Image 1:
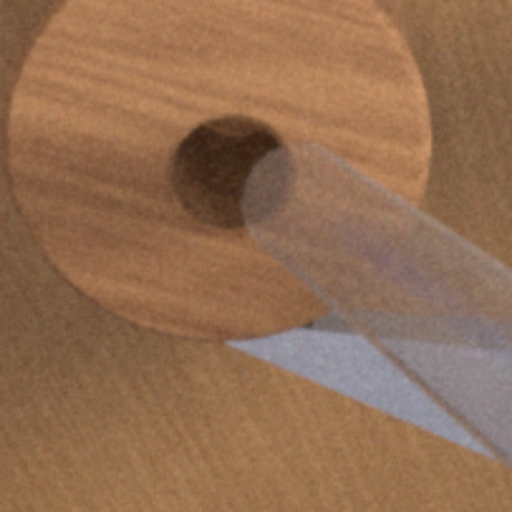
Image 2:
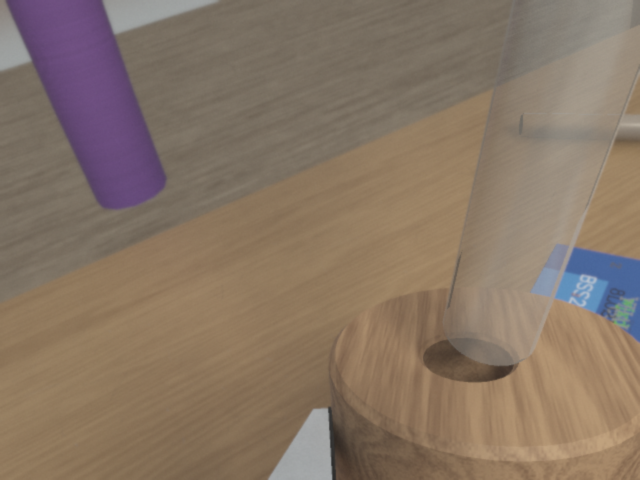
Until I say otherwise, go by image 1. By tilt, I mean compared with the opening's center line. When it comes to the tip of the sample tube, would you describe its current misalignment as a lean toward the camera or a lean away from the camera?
Away

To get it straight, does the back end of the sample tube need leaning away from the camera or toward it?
Away from the camera

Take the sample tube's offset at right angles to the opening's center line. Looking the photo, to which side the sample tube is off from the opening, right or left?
Right

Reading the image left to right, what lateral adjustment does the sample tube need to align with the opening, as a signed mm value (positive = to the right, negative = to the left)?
-9.1 mm

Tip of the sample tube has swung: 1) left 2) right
1

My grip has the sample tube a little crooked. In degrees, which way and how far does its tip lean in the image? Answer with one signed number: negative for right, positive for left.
20°

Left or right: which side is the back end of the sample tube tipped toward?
Right
